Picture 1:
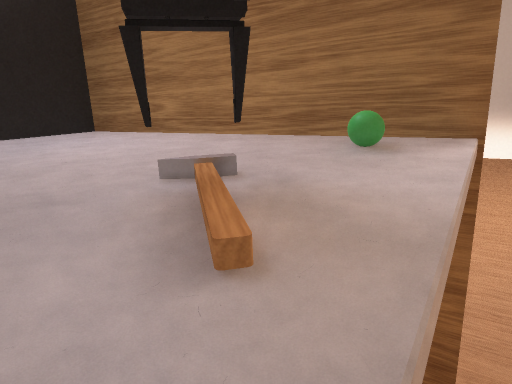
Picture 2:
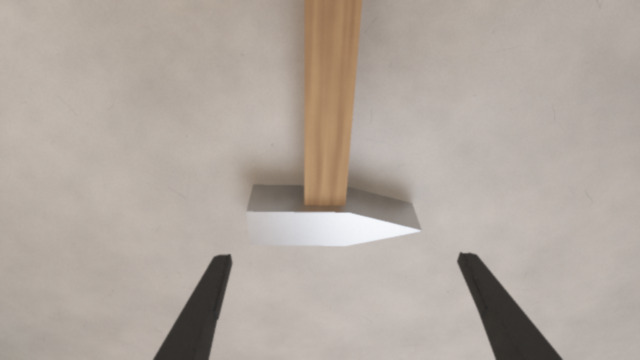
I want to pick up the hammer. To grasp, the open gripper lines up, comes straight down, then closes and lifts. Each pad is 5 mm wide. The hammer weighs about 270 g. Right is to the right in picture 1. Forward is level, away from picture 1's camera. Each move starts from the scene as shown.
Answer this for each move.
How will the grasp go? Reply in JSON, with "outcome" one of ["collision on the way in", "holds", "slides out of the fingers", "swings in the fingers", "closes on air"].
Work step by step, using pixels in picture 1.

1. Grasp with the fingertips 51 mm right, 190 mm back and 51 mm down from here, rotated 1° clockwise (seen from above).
Open fingertips: (155, 255) and (314, 236)
Their height above the table: 5 mm
Way in: clear.
The fingers overlap it by 11 mm from their tips.
Width at the pads: 18 mm
Once gripped, the pads press on it head-on.
Weight: about 270 g
Center of mass: (206, 169), 198 mm horizontally from the middle of where it's gripped
That's more twist than the pads can resist.
Answer: {"outcome": "swings in the fingers"}

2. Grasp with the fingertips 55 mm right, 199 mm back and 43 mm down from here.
Open fingertips: (157, 247) and (324, 227)
Their height above the table: 13 mm
Way in: clear.
The fingers overlap it by 3 mm from their tips.
Width at the pads: 18 mm
Once gripped, the pads press on it head-on.
Weight: about 270 g
Center of mass: (206, 169), 207 mm horizontally from the middle of where it's gripped
That's more twist than the pads can resist.
Answer: {"outcome": "swings in the fingers"}

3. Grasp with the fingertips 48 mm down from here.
Open fingertips: (156, 175) and (237, 168)
Their height above the table: 8 mm
Way in: clear.
The fingers overlap it by 8 mm from their tips.
Width at the pads: 18 mm
Once gripped, the pads press on it head-on.
Weight: about 270 g
Center of mass: (206, 169), 2 mm horizontally from the middle of where it's gripped
The pads can hold that.
Answer: {"outcome": "holds"}
